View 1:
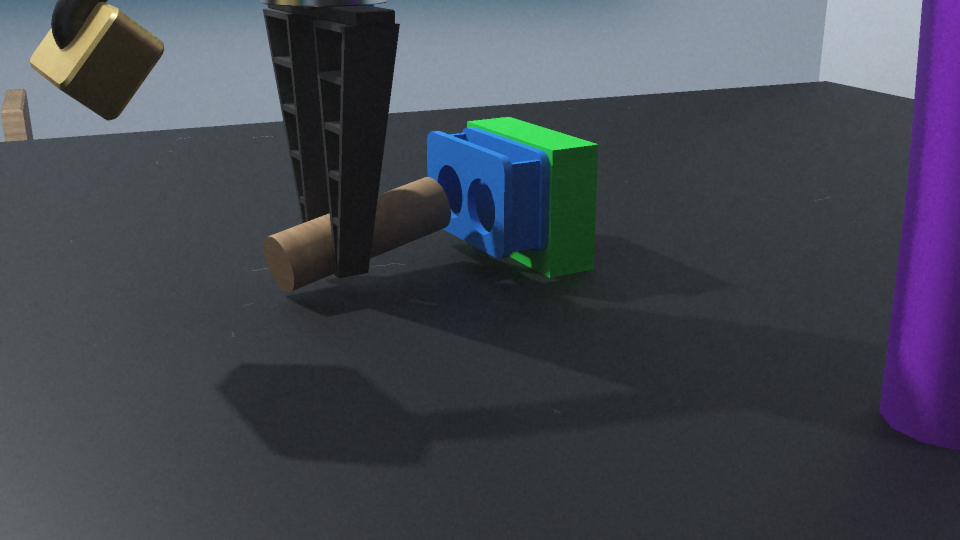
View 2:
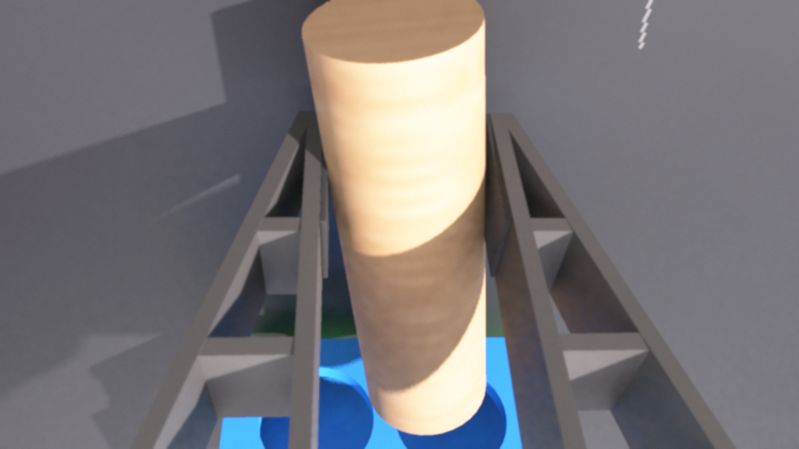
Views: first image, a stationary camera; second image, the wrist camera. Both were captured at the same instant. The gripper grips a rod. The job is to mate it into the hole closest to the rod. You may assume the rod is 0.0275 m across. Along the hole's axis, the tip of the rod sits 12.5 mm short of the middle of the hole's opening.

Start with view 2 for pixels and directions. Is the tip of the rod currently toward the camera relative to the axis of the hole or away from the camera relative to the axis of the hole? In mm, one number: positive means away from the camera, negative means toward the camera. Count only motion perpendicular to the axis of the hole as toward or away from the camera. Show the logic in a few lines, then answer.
View 2: leading end at (426, 383), hole at (450, 416)
View 1: leading end at (434, 202), hole at (449, 191)
Let g be the gap along the axis, d the offset away from view 2's camera, and s the offset to the right in view 2
s ≈ -7.6 mm
In view 2 it looks 5.5 mm out along the axis: 0.45 g + 0.89 d + 0.04 s = 5.5
In view 1 it looks 8.4 mm out along the axis: 0.89 g + 0.25 d + 0.37 s = 8.4
Solving: g = 12.5 mm, d = 0.2 mm
So: 0.2
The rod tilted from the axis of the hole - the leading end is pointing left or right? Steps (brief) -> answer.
Leading end at (426, 383)
50 mm back along its center line: (411, 220)
If it were straight, that would be at (454, 250)
The difference has a component of 50.6 px left
At about 5.44 px/mm, that's 50.6 / 5.44 = 9.3 mm
Its rear end leans asin(9.3 / 50) = 11° that way, so its leading end points right
So: right
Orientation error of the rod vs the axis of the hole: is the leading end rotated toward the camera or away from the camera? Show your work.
Leading end at (426, 383)
50 mm back along its center line: (411, 220)
If it were straight, that would be at (454, 250)
The difference has a component of 22.3 px away from the camera
At about 4.16 px/mm, that's 22.3 / 4.16 = 5.4 mm
Its rear end leans asin(5.4 / 50) = 6° that way, so its leading end points toward the camera
So: toward
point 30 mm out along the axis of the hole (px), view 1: (397, 199)
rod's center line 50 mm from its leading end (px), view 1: (351, 235)
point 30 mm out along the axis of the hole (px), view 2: (468, 354)
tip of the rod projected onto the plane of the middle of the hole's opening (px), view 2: (421, 407)
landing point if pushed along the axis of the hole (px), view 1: (456, 199)
